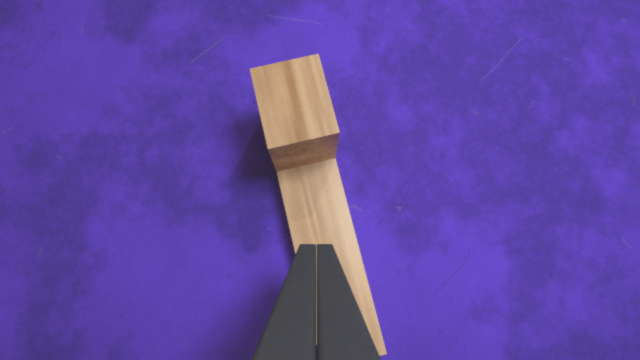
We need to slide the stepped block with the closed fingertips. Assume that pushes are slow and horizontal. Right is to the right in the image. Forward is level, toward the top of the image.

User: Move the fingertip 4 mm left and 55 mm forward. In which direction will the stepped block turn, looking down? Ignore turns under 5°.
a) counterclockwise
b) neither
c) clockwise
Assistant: b
